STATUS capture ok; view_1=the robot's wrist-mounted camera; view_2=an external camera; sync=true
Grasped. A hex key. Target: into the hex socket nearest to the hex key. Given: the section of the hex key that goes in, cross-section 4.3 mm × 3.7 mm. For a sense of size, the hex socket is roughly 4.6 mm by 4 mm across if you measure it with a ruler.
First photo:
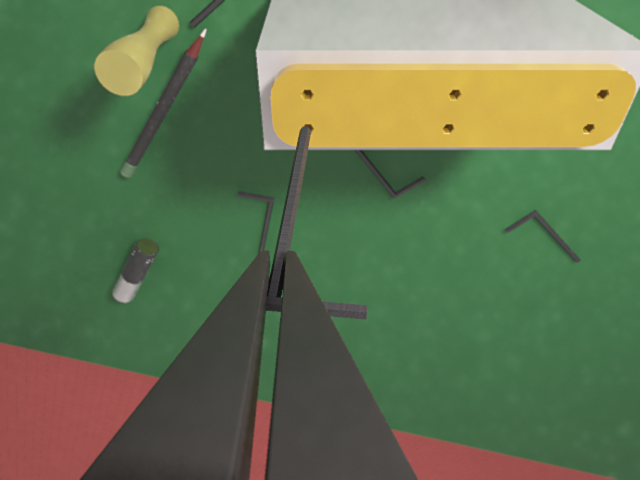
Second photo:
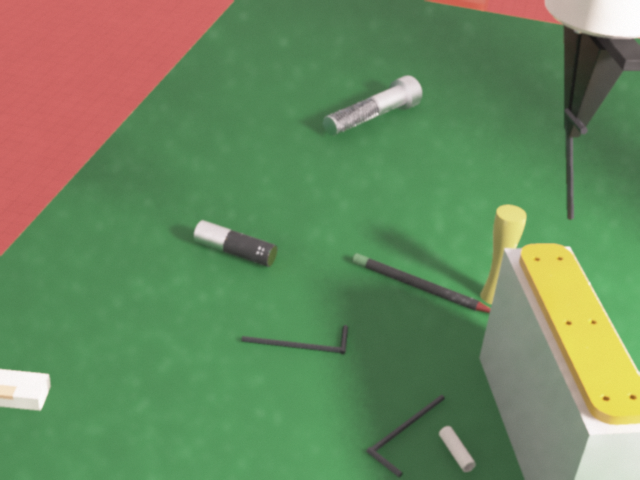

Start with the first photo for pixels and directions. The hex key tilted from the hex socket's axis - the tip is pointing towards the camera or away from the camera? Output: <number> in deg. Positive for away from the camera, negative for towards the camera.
-12
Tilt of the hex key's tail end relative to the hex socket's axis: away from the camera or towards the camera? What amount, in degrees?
away, 12°
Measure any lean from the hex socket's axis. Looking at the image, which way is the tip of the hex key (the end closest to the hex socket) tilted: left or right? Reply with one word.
right
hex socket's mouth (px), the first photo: (307, 95)
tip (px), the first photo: (305, 130)
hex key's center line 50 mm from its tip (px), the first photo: (284, 239)
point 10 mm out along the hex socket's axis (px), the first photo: (306, 105)
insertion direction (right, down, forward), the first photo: [0.00, -0.65, 0.76]
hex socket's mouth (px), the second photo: (559, 258)
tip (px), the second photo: (570, 218)
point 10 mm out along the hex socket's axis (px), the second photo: (562, 245)
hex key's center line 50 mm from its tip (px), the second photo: (569, 146)
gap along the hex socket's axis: 31 mm
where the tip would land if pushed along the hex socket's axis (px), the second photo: (559, 258)
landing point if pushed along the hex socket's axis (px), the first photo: (307, 94)
